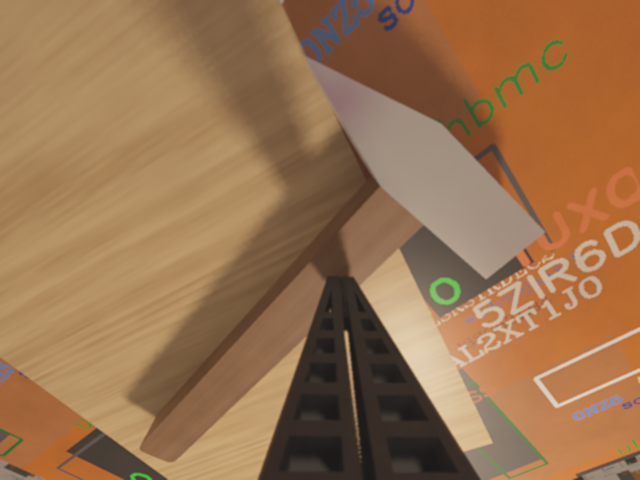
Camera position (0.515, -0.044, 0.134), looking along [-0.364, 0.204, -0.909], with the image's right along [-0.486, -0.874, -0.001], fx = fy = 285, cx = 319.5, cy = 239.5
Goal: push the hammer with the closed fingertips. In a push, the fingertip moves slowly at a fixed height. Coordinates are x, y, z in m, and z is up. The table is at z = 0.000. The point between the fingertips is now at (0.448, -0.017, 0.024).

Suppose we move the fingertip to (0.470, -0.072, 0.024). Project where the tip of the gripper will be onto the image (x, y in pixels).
(438, 182)

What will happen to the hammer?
It slides along with almost no turn.
